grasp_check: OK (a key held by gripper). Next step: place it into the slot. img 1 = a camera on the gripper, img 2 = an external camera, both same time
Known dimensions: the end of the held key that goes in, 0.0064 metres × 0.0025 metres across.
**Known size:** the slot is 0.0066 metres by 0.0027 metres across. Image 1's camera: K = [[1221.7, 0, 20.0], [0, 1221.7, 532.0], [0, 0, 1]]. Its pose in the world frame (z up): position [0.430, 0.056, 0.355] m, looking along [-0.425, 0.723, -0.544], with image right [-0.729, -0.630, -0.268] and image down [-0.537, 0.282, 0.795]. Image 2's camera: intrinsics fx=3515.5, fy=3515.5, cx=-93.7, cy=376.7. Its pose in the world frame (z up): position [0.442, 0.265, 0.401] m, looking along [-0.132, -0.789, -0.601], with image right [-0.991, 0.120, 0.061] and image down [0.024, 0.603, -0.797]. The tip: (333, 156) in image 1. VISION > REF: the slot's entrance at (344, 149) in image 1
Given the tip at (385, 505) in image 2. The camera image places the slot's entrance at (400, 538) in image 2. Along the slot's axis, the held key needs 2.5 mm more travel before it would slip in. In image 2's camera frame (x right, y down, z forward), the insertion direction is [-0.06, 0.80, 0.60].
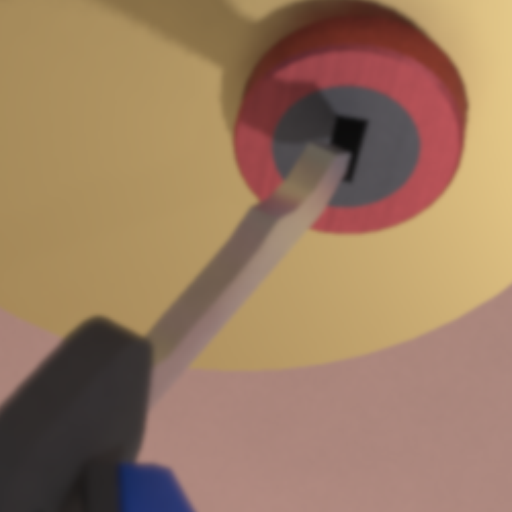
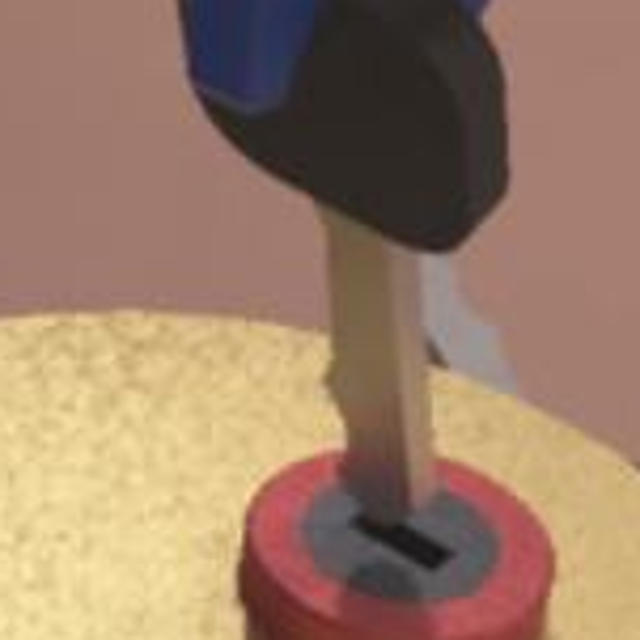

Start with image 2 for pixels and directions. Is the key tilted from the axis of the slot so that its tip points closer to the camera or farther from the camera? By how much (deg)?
Farther, 19°
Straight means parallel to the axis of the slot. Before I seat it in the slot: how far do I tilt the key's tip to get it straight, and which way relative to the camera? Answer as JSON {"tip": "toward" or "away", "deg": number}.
{"tip": "toward", "deg": 19}
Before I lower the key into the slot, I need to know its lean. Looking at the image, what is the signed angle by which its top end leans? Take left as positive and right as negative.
9°
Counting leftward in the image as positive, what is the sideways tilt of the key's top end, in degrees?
9°
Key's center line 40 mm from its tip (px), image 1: (53, 471)
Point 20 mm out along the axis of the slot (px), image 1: (312, 313)
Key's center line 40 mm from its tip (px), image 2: (340, 74)
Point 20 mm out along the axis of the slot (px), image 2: (450, 273)
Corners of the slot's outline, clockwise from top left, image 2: (344, 524), (370, 504), (457, 553), (431, 574)
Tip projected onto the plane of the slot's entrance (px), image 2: (380, 537)
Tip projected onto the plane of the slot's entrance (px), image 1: (337, 138)
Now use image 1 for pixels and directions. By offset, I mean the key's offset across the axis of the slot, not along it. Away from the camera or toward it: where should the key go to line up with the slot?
Away from it
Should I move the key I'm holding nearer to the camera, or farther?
I should move it farther.
